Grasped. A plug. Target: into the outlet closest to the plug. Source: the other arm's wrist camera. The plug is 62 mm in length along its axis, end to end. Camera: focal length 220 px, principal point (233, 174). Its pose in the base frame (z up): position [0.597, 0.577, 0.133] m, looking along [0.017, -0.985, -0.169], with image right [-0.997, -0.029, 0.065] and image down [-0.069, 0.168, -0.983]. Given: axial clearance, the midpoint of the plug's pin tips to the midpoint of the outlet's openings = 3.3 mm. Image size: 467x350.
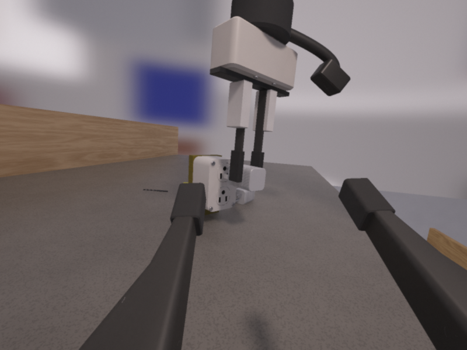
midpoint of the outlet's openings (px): (224, 172)
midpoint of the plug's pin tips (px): (227, 172)
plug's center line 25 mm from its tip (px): (238, 175)
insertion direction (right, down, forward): [-0.66, -0.17, 0.73]
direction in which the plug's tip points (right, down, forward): [-0.65, -0.17, 0.74]
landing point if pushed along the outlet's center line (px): (226, 171)
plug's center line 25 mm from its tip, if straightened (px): (238, 175)

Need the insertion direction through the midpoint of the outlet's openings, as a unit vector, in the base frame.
[0.68, -0.73, 0.00]

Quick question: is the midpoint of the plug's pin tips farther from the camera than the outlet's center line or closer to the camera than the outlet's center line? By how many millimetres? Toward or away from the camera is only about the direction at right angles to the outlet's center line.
3 mm farther

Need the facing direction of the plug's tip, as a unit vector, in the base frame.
[0.67, -0.74, 0.00]

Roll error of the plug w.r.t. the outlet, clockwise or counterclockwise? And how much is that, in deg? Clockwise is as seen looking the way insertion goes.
Hard to tell from this view: probably between 14.0° clockwise and 14.0° counterclockwise. A closer look or another angle would help.
